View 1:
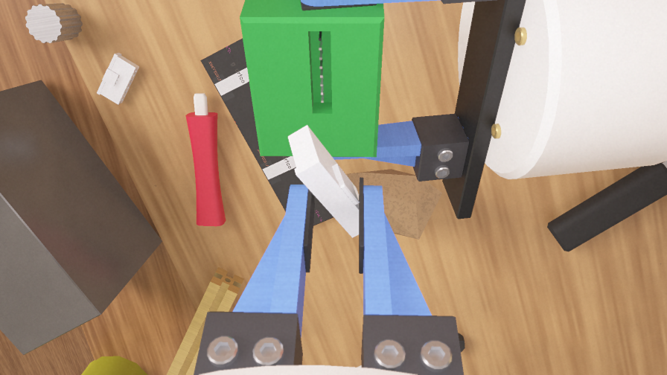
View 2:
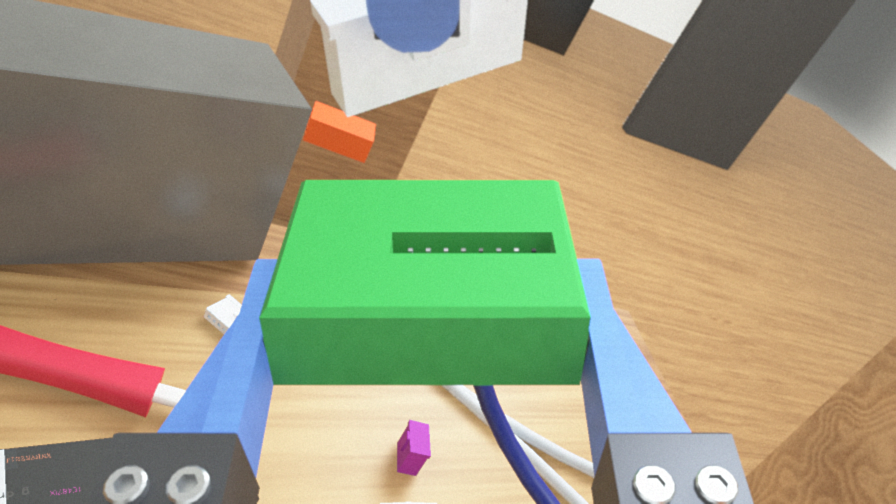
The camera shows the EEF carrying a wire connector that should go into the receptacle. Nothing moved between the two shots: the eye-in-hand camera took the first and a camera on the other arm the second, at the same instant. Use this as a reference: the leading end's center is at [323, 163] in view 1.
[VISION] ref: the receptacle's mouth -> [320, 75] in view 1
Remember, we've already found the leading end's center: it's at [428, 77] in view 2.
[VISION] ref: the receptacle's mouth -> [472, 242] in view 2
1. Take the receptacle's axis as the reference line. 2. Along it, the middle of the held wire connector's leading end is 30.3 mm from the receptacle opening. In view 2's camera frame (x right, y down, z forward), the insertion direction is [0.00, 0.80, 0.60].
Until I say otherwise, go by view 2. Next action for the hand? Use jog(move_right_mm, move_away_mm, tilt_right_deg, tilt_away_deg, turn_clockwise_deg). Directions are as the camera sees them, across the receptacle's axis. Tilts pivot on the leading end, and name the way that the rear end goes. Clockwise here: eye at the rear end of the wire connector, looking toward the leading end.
jog(6.8, 2.1, 0, 15, 27)

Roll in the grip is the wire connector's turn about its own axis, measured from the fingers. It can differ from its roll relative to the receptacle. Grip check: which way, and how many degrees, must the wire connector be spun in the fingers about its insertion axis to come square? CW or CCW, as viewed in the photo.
CW 27°
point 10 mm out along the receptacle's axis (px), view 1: [319, 95]
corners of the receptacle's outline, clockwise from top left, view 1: [308, 31], [330, 31], [332, 113], [312, 113]
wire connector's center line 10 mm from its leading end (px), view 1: [332, 189]
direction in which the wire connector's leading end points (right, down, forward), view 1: [-0.23, -0.68, 0.70]
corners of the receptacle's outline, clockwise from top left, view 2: [391, 232], [552, 232], [556, 253], [389, 253]
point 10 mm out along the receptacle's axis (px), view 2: [473, 192]
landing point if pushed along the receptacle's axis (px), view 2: [431, 249]
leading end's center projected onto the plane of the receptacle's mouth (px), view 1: [328, 94]

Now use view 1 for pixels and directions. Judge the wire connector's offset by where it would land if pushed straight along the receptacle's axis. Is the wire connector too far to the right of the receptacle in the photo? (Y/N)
Y

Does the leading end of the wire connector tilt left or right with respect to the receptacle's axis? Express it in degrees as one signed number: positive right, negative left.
-15

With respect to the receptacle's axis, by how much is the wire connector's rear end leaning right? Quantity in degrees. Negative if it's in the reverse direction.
15

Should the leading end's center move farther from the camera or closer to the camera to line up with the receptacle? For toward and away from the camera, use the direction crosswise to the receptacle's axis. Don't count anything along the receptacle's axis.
closer
